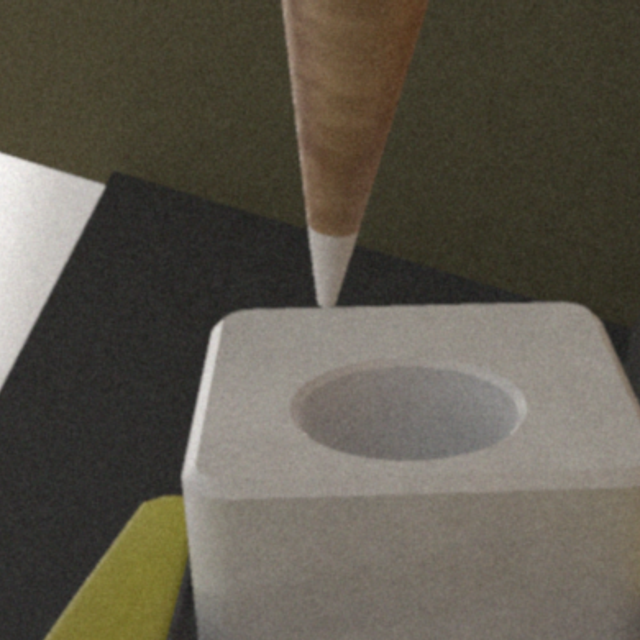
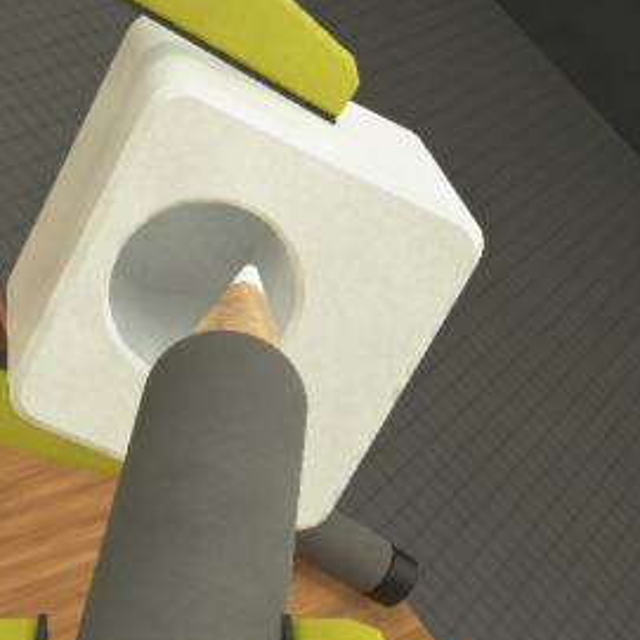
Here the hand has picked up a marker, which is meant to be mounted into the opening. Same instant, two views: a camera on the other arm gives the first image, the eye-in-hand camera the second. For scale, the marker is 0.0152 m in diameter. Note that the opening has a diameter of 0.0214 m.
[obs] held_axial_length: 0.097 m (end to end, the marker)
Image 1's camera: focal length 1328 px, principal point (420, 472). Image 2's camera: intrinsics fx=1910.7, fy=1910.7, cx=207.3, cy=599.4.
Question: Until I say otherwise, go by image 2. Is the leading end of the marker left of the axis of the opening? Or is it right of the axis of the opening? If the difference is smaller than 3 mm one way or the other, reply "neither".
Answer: Right
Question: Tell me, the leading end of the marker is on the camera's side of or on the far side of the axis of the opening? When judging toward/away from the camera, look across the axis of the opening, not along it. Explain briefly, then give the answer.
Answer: Image 2: leading end at (249, 272), opening at (204, 295)
Image 1: leading end at (326, 303), opening at (408, 404)
Let g be the gap along the axis, d the offset away from image 2's camera, and s the offset to the right in image 2
s ≈ 5.5 mm
In image 2 it looks -1.1 mm out along the axis: 0.37 g + 0.93 d - 0.03 s = -1.1
In image 1 it looks 9.5 mm out along the axis: 0.9 g + 0.31 d + 0.3 s = 9.5
Solving: g = 10.5 mm, d = -5.2 mm
So: Camera's side
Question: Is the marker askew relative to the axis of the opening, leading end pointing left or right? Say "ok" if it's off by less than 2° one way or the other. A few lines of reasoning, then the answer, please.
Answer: Leading end at (249, 272)
50 mm back along its center line: (207, 500)
If it were straight, that would be at (321, 482)
The difference has a component of 113.9 px left
At about 11.97 px/mm, that's 113.9 / 11.97 = 9.5 mm
Its rear end leans asin(9.5 / 50) = 11° that way, so its leading end points right
So: Right
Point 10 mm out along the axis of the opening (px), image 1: (407, 307)
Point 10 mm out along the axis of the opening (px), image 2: (213, 329)
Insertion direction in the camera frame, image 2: [-0.10, -0.50, 0.86]
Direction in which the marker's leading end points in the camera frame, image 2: [0.09, -0.53, 0.85]
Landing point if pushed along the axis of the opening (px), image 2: (238, 239)
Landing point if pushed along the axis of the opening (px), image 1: (330, 404)
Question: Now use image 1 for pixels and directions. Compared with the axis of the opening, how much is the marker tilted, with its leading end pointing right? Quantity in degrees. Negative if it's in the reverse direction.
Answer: -7
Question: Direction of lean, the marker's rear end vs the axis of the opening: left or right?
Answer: Right
